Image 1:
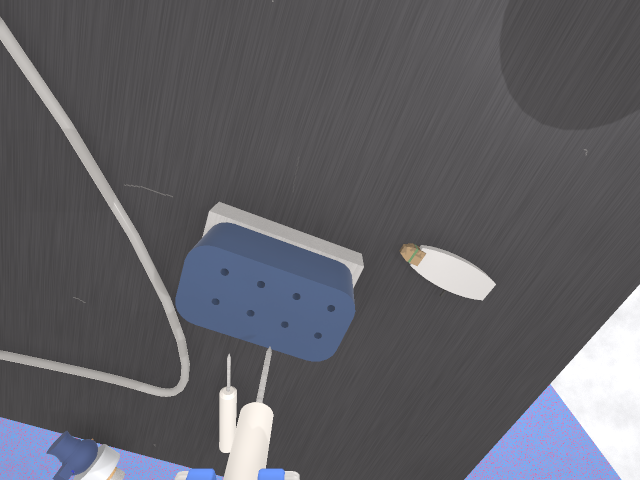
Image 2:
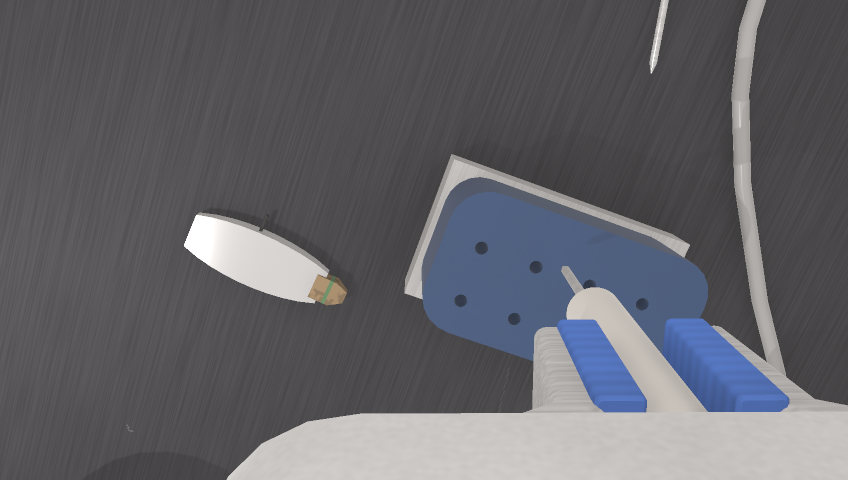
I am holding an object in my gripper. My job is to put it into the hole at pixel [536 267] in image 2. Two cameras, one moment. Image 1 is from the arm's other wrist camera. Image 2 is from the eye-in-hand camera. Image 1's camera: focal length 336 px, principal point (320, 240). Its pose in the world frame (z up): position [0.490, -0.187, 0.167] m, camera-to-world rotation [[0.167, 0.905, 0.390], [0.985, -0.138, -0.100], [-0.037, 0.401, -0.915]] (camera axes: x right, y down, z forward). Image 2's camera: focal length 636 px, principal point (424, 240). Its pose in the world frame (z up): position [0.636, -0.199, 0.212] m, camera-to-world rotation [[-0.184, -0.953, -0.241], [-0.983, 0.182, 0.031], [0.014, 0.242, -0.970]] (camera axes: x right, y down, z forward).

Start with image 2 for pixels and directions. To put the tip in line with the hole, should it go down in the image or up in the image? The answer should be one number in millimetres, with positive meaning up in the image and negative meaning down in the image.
-3.4

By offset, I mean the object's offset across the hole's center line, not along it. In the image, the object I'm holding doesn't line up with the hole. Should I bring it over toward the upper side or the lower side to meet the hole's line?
lower

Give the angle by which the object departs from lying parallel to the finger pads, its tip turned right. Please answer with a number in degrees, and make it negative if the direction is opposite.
0

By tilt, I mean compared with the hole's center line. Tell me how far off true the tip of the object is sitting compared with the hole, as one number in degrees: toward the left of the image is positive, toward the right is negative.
-2°

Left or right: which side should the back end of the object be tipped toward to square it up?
Right

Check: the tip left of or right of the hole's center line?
Right

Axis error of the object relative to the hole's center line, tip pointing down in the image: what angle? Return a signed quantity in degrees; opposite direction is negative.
0

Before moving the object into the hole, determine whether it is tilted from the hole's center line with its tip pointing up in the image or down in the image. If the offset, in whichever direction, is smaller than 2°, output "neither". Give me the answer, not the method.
neither

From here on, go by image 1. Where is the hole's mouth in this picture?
(284, 324)

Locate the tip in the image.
(270, 346)

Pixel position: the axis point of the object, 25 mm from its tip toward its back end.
(260, 394)

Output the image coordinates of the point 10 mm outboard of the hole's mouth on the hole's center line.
(281, 339)

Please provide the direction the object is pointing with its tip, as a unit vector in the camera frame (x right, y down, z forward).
[0.00, -0.40, 0.92]

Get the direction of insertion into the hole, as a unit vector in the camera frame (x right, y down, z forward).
[0.04, -0.40, 0.92]

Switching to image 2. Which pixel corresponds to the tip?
(563, 266)

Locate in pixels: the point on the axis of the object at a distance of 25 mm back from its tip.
(584, 299)

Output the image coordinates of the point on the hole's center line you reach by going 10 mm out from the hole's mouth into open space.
(543, 278)

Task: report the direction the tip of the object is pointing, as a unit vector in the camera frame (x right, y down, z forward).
[0.02, -0.25, 0.97]

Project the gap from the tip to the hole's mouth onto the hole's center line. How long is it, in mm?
10.8 mm

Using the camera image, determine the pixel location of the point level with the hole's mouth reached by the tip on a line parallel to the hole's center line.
(554, 255)

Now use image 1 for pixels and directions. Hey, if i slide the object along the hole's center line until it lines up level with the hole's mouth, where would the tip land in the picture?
(274, 330)

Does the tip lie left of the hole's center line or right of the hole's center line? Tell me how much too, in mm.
4.0 mm left

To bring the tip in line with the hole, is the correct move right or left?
Right
